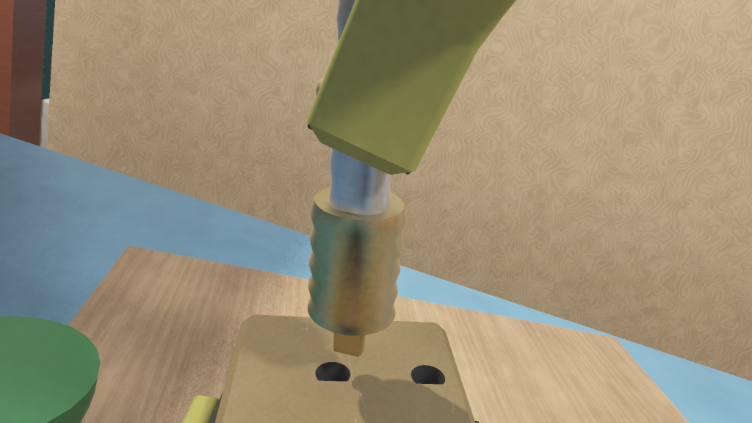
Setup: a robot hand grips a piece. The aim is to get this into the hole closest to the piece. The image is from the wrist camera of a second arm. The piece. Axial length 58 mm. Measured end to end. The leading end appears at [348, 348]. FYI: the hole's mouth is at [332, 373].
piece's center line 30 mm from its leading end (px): [360, 191]
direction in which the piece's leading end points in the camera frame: [-0.08, 0.90, 0.43]
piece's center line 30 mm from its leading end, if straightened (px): [365, 188]
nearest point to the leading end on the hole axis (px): [335, 349]
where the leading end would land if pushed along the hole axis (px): [346, 372]
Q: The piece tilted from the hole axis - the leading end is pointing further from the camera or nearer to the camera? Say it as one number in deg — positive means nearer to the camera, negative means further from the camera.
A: -2
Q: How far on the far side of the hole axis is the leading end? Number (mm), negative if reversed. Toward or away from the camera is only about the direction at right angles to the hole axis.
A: 1
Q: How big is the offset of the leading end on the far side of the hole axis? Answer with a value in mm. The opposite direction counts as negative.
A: 1
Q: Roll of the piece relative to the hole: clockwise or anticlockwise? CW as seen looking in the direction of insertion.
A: clockwise
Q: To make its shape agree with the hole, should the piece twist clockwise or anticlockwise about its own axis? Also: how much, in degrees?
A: anticlockwise, 19°
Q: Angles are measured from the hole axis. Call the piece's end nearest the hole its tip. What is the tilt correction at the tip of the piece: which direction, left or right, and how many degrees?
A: Left, 2°
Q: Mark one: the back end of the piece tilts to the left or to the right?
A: left
